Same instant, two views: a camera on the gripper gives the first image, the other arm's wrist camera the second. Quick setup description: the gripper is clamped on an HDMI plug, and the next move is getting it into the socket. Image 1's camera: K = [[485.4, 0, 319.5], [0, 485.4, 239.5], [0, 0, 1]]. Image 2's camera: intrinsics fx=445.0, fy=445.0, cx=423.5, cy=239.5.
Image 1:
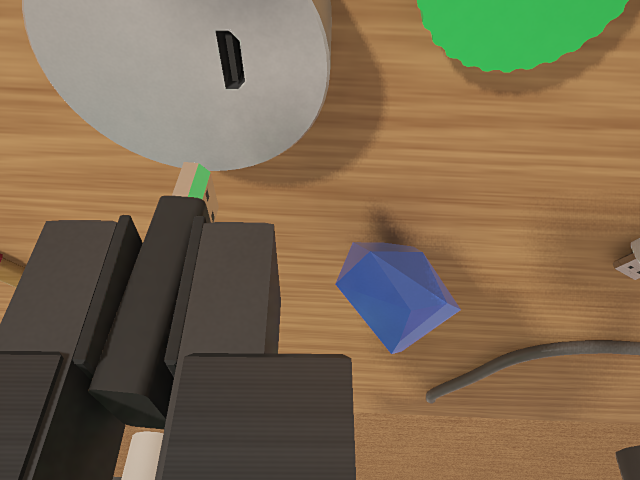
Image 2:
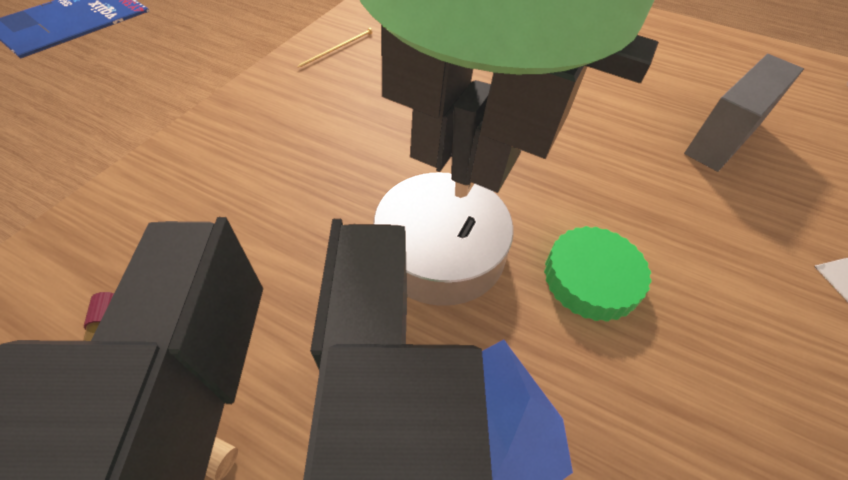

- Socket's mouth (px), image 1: (231, 61)
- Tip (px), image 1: (203, 188)
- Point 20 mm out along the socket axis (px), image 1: (216, 121)
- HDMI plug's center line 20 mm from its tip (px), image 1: (175, 277)
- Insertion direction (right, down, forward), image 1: [0.03, -0.80, 0.60]
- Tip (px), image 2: (466, 186)
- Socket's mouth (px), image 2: (467, 227)
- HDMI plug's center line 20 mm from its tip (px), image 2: (469, 148)
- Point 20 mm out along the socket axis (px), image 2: (472, 198)
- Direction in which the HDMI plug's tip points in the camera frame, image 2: [0.02, 0.61, 0.79]
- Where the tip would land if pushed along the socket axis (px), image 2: (458, 235)
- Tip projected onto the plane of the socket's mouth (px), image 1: (228, 85)

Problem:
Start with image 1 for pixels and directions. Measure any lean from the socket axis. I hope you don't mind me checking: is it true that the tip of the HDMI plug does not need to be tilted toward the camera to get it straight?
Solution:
Yes

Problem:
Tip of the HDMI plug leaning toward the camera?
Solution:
Yes

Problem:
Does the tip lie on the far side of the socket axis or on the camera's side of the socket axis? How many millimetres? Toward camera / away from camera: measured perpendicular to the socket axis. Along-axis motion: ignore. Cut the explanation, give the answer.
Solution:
6.5 mm to the far side

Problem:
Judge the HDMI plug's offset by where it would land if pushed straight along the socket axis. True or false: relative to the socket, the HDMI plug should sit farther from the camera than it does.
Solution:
False

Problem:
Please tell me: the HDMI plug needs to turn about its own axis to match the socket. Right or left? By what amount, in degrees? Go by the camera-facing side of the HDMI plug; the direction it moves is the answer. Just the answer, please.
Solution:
1 degree left

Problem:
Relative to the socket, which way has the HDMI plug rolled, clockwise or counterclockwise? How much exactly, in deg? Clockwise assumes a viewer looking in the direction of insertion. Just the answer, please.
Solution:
1 degree clockwise

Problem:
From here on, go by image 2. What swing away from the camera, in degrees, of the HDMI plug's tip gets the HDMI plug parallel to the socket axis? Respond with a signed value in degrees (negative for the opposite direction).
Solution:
0
